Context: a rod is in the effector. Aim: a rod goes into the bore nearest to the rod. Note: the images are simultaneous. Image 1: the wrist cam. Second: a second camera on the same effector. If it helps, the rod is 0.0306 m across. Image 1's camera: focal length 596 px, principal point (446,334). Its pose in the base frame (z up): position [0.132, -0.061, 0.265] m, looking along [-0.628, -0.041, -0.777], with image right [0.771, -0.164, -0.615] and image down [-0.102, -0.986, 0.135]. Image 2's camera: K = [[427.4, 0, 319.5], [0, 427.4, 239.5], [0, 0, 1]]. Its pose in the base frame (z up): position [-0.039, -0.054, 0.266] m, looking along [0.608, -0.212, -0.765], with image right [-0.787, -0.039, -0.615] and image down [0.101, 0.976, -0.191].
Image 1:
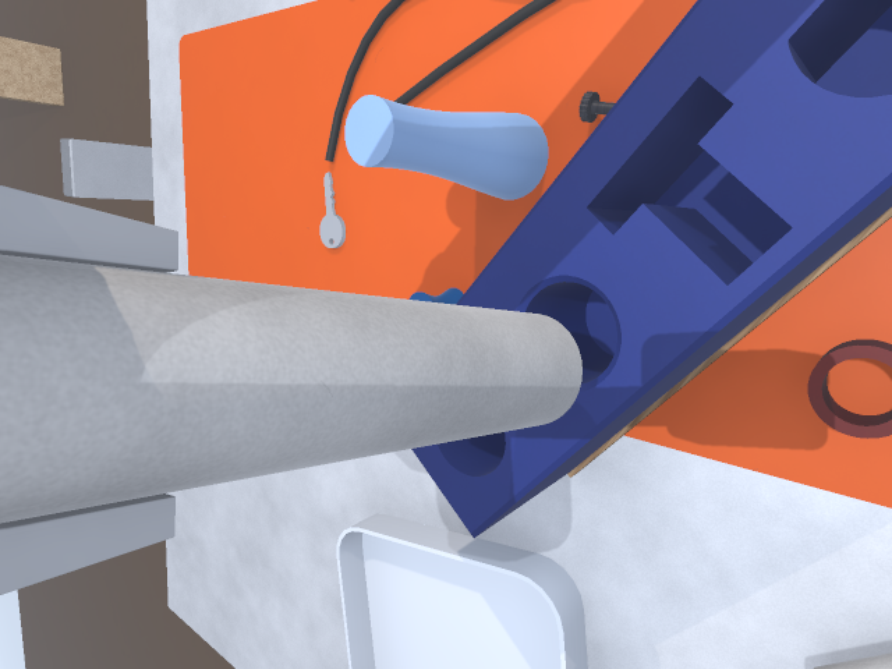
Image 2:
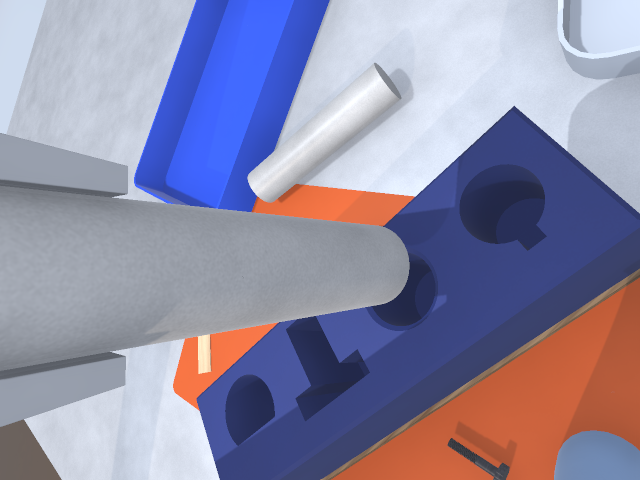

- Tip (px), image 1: (530,369)
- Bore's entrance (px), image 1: (564,334)
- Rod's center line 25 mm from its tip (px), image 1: (477,371)
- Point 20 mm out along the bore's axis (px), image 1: (530,344)
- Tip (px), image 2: (373,265)
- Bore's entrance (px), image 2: (398,288)
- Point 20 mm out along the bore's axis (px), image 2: (373,282)
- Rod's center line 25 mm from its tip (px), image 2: (334,266)
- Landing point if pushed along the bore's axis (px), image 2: (399,272)
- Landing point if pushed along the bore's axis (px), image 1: (566,356)

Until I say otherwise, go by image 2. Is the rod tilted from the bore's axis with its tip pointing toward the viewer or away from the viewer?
Away

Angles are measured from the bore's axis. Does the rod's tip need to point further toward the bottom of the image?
Yes

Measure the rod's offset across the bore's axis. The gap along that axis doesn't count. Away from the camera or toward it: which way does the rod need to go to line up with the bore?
toward

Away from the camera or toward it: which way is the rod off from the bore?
away
